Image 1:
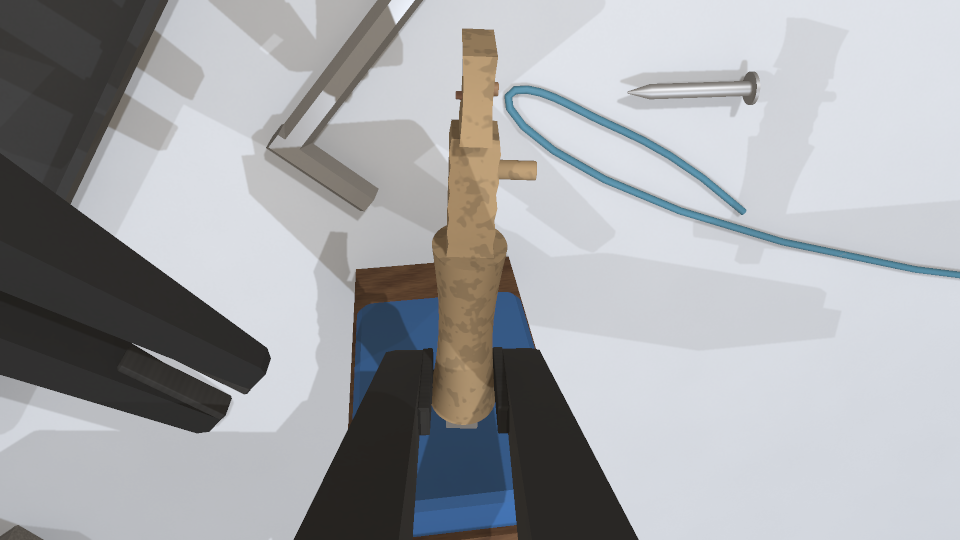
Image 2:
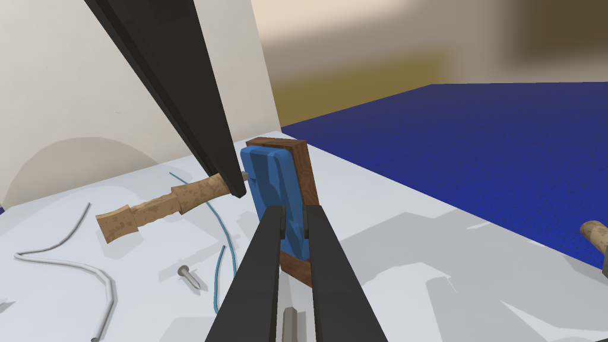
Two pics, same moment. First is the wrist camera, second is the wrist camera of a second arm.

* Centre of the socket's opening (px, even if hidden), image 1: (514, 416)
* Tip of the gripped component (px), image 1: (461, 422)
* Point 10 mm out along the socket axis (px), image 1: (513, 379)
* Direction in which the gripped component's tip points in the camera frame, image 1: [-0.05, 0.84, 0.54]
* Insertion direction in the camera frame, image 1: [0.02, 0.86, 0.51]
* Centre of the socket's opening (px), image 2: (253, 181)
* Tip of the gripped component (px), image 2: (246, 174)
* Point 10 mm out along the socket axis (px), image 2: (240, 188)
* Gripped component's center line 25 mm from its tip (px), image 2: (204, 190)
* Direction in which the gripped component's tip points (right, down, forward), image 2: [0.77, -0.32, 0.56]
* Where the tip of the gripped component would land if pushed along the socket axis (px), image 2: (260, 168)
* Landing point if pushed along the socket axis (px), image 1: (463, 459)
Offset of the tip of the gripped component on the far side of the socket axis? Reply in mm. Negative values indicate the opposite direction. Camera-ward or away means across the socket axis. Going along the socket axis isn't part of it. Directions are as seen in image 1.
-12
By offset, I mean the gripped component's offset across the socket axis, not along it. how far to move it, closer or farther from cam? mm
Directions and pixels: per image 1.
farther, 12 mm
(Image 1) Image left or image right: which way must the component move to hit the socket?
Image right
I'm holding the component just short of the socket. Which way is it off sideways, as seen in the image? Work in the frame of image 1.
Left.
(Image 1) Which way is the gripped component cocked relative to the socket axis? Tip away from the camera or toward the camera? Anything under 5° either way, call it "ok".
ok
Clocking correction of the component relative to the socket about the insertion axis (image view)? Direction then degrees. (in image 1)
CCW 5 deg
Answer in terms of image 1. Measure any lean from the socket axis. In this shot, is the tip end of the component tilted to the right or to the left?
It's tilted to the left.
